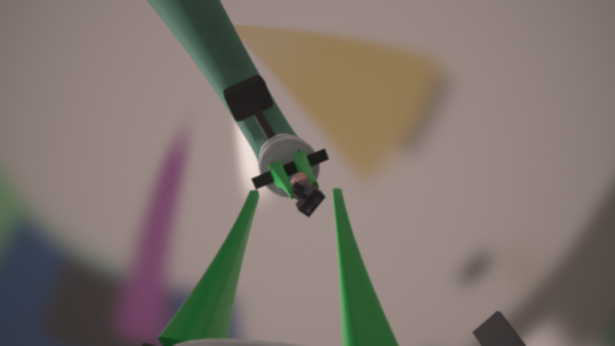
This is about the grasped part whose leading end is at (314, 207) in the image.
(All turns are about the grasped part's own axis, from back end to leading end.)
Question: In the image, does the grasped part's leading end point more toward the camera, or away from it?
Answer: toward
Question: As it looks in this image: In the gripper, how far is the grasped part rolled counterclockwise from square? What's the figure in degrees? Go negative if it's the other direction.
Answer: 31.1
